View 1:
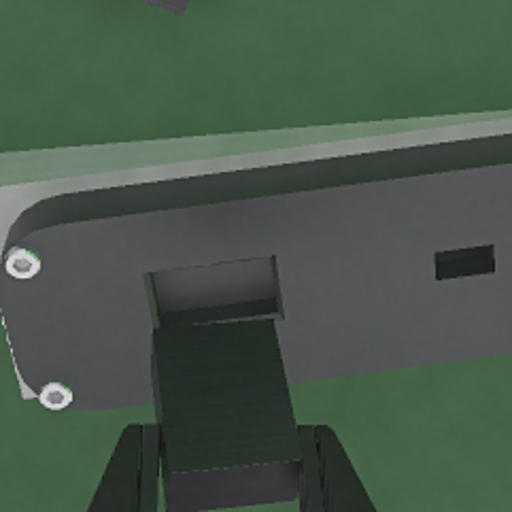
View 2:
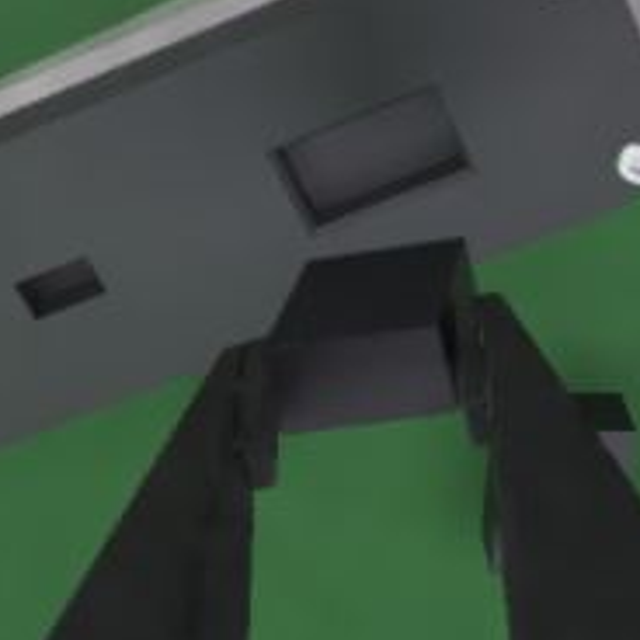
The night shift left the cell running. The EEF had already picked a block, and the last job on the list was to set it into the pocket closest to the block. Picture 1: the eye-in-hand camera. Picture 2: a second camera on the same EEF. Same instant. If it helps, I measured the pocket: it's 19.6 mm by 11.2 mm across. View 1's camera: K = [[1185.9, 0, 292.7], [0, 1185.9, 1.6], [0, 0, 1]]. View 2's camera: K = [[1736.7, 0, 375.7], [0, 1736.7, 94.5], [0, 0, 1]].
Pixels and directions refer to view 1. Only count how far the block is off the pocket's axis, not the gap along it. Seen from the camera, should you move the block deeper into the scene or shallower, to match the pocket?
Deeper

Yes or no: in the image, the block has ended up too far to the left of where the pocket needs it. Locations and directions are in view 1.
Yes

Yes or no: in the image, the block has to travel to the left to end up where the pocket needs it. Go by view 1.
No

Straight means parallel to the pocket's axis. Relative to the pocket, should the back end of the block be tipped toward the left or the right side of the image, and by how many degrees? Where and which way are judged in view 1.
Toward the left side, 7 degrees

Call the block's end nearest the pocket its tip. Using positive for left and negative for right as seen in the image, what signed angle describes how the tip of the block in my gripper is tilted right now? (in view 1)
7°

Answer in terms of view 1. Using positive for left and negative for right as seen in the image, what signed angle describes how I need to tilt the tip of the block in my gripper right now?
-7°

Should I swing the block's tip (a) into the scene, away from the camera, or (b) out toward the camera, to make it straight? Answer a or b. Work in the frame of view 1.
a

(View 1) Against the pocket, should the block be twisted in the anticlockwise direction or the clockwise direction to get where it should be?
anticlockwise

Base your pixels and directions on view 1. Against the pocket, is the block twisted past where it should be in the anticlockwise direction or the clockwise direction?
clockwise
